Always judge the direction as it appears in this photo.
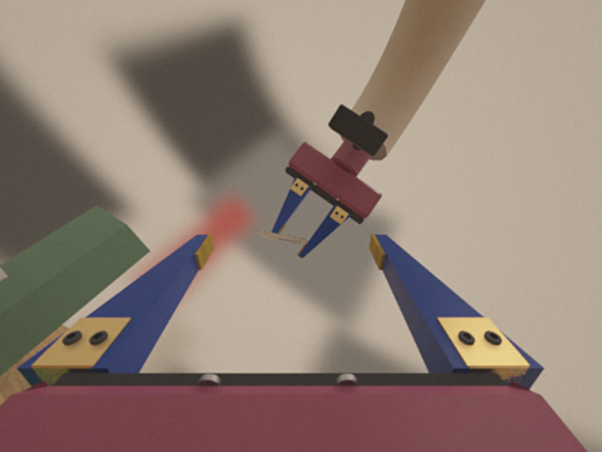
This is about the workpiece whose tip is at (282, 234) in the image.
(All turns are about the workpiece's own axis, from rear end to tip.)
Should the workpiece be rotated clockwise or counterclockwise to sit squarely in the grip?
clockwise

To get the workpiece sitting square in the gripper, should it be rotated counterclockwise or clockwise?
clockwise
